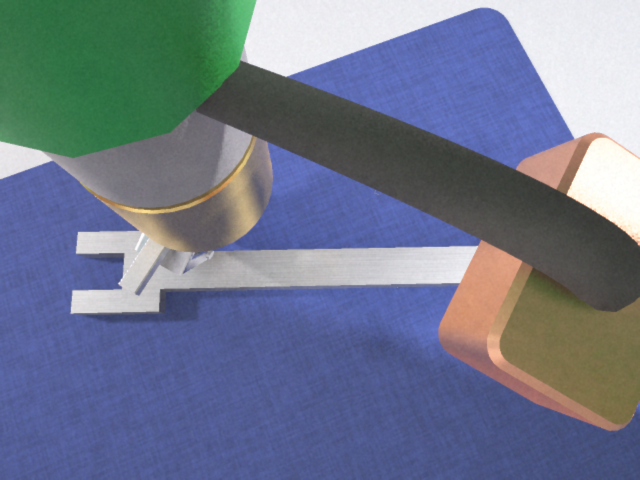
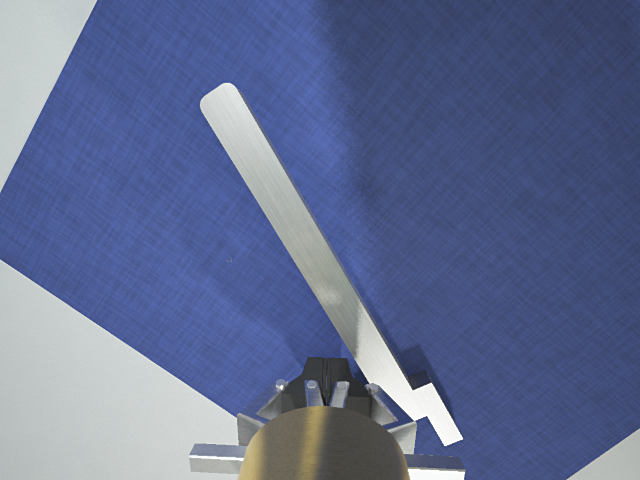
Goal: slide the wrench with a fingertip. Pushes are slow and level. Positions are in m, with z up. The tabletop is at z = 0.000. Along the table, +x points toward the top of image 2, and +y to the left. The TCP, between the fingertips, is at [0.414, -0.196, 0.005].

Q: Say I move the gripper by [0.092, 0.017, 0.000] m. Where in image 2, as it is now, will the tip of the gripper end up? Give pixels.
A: [294, 212]

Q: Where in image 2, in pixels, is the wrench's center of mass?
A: [346, 308]

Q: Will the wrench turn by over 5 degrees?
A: Yes.
